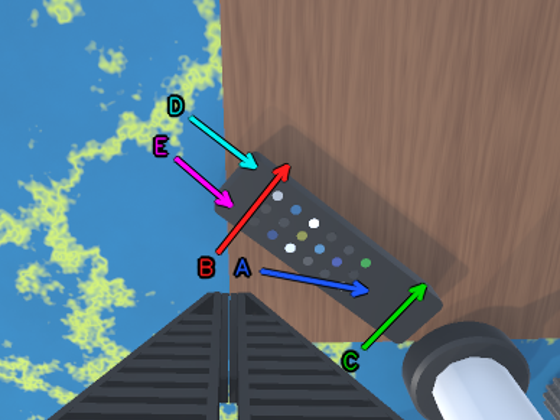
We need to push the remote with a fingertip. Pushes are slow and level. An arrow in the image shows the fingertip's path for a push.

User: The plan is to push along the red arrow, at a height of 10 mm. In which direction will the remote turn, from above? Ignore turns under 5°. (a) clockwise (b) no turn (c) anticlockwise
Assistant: a

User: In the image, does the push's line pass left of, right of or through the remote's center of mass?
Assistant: Left of it

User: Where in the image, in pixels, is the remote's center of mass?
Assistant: [329, 251]

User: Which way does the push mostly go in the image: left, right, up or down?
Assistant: up
